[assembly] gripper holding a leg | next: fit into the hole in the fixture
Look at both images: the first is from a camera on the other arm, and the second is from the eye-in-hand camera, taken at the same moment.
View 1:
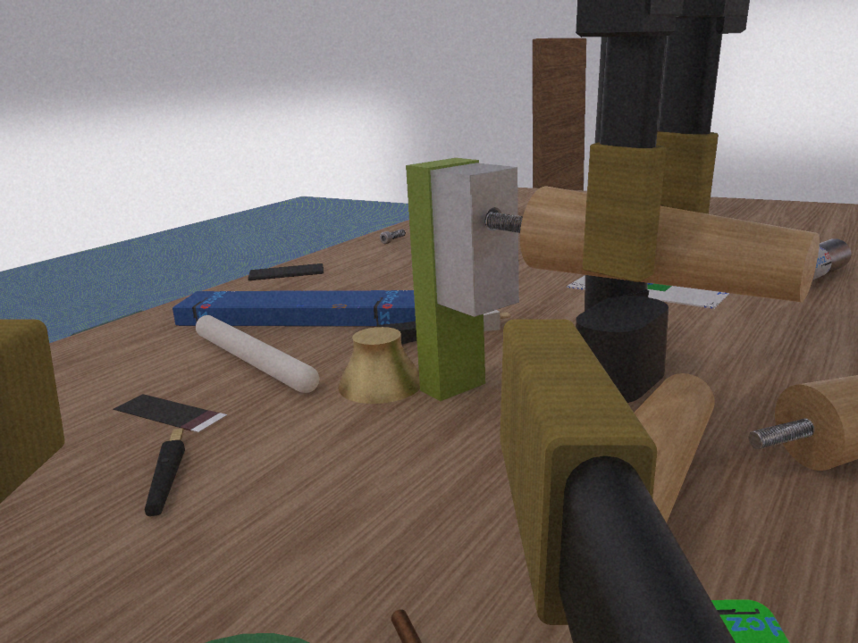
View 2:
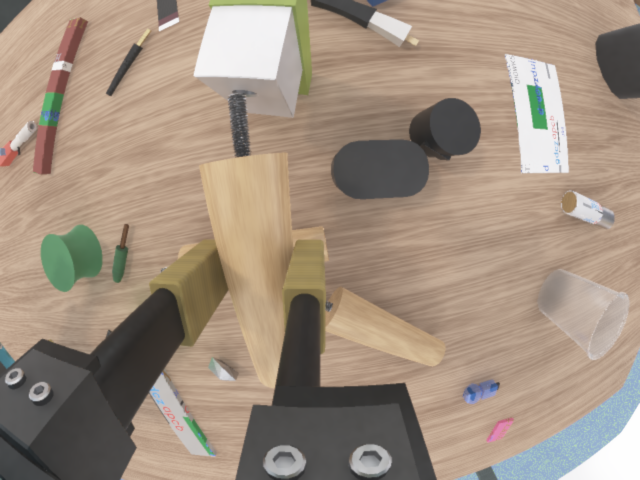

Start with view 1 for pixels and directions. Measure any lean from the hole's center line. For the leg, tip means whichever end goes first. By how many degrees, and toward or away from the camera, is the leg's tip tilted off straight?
15 degrees, toward the camera.
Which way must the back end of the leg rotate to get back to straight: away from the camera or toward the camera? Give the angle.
Toward the camera, 15°
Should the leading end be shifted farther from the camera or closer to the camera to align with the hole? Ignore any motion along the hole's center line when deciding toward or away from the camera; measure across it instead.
Farther
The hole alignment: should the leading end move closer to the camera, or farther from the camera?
Farther
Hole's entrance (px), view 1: (493, 219)
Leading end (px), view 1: (489, 220)
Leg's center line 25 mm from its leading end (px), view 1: (552, 229)
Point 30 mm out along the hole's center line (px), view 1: (555, 231)
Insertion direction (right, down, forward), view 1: [-0.61, -0.24, 0.76]
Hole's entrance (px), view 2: (245, 93)
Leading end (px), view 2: (236, 95)
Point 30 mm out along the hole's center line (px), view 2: (230, 187)
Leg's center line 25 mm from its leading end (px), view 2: (244, 172)
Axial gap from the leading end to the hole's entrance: 0.8 mm
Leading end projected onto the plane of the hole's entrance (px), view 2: (237, 92)
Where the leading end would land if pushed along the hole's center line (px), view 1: (488, 219)
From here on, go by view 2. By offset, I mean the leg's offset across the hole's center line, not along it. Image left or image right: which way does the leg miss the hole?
Image left
